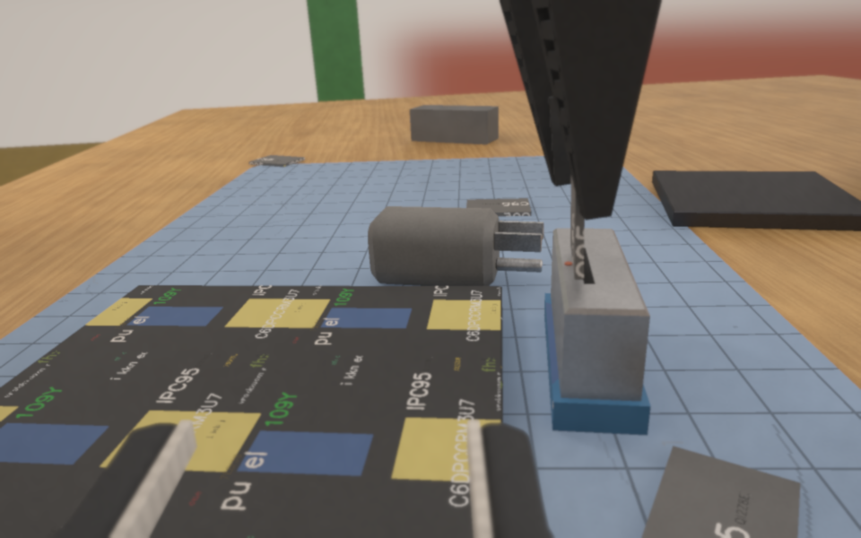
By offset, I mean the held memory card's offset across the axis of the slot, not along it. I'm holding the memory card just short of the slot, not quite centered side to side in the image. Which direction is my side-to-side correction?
Rightward.
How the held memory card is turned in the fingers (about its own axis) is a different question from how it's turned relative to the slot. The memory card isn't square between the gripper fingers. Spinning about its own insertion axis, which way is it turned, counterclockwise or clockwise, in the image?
clockwise
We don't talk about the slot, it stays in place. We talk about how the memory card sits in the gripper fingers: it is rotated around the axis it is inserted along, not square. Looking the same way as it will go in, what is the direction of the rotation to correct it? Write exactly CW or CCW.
CCW
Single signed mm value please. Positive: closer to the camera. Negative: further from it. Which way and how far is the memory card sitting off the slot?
1.4
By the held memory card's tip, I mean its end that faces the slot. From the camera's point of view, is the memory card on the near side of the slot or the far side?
The near side.
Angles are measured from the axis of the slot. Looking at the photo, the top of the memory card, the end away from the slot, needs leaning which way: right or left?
right
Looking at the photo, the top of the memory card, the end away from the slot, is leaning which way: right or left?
left
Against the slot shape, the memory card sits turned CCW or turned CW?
CW
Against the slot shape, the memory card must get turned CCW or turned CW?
CCW
